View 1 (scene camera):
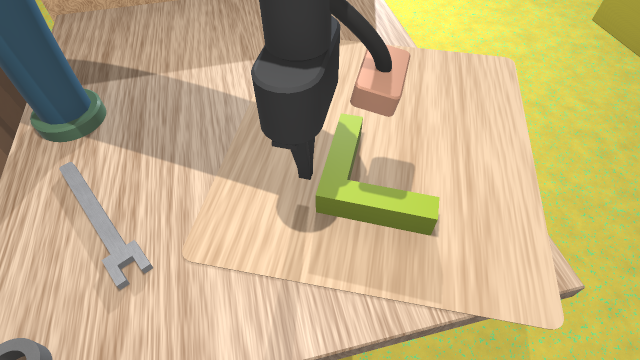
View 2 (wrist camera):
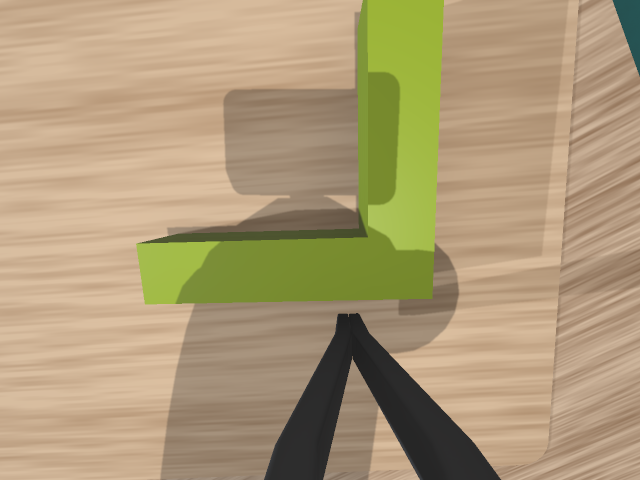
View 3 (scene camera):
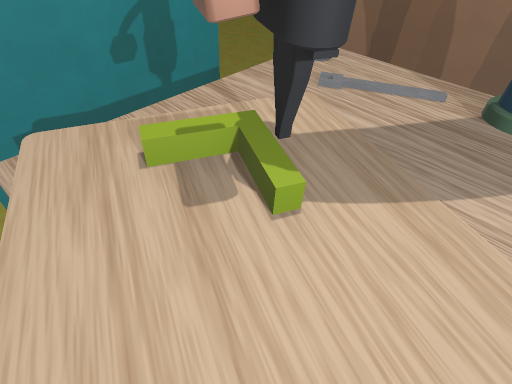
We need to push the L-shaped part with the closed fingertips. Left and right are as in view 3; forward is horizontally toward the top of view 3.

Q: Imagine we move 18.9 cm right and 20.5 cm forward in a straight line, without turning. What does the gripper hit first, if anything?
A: Nothing
